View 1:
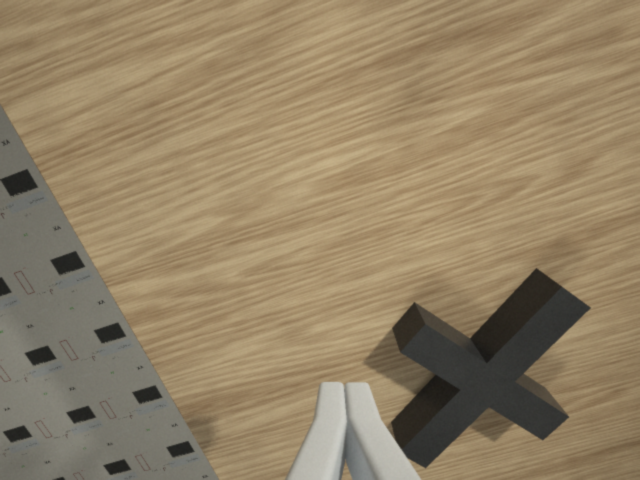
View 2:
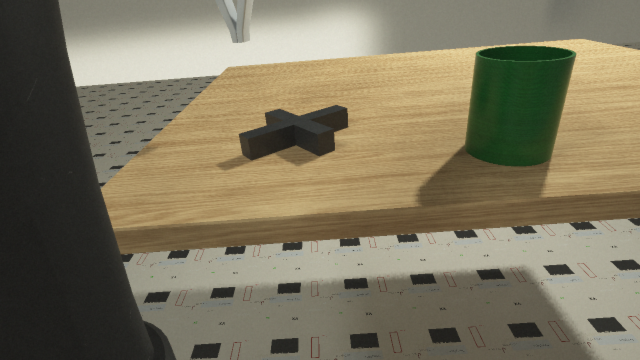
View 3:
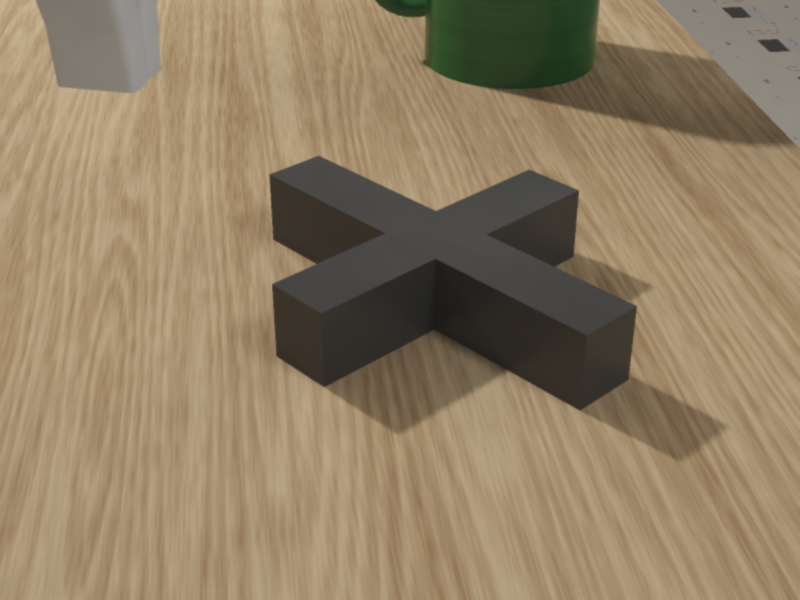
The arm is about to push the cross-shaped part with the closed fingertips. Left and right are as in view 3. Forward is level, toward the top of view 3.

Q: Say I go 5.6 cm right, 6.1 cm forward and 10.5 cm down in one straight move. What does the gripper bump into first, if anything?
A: The cross-shaped part
